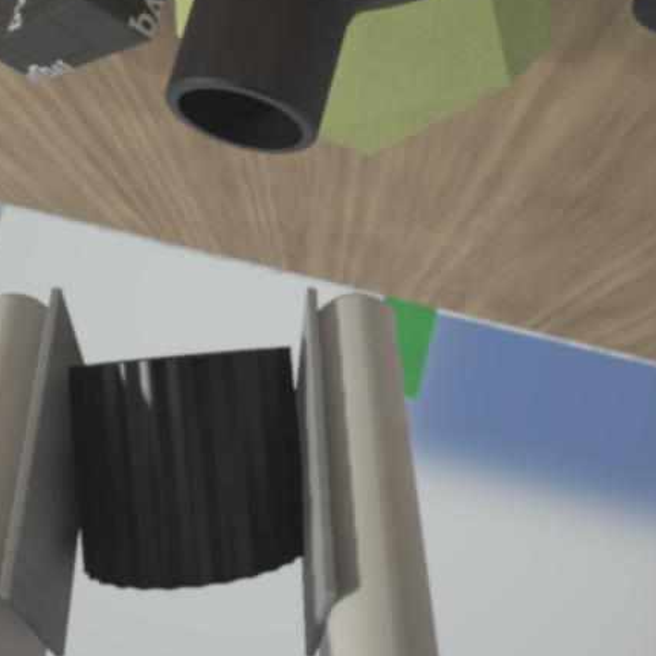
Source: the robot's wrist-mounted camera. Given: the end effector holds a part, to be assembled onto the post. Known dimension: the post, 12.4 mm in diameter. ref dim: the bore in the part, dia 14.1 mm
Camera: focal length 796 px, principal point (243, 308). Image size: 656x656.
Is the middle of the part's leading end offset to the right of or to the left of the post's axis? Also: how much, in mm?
right, 1 mm
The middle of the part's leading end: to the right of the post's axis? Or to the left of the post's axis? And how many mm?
right, 1 mm
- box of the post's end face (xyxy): [163, 80, 316, 155]
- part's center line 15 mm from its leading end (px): (196, 543)
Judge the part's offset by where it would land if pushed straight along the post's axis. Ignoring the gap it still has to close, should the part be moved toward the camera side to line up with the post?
Yes
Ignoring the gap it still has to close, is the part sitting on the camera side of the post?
No
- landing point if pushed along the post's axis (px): (240, 143)
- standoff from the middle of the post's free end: 19 mm
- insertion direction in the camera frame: [0.26, -0.95, 0.16]
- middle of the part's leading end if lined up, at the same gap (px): (174, 349)
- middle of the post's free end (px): (239, 120)
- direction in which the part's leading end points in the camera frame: [-0.09, -1.00, 0.04]
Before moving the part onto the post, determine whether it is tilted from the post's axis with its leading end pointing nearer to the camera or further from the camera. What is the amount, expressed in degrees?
nearer, 5 deg
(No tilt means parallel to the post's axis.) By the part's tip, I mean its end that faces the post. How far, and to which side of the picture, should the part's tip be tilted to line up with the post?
21° to the right
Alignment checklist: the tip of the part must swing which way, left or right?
right
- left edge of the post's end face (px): (163, 97)
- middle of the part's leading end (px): (180, 356)
